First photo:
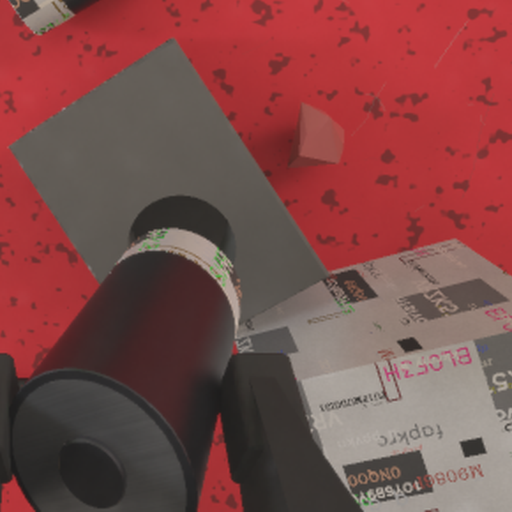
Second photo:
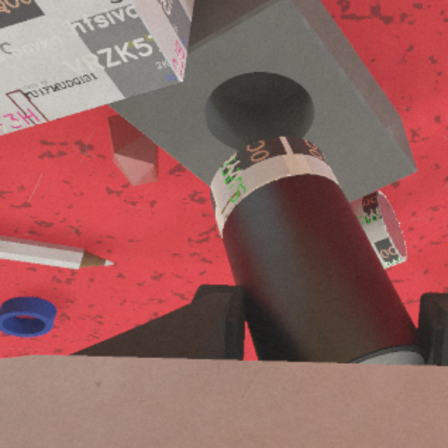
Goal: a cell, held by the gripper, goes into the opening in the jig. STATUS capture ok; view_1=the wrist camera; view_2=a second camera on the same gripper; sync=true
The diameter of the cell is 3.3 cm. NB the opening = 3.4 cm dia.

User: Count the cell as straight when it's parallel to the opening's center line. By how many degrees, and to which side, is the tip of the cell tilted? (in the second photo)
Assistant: 15° to the left
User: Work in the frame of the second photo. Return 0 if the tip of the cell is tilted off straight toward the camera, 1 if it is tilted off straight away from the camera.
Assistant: 1
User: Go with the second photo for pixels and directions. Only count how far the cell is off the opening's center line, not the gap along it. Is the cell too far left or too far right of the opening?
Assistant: right
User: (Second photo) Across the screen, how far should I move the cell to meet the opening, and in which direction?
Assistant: 2.0 mm to the left
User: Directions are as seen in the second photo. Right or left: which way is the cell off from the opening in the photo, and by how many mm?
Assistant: Right, 2.0 mm
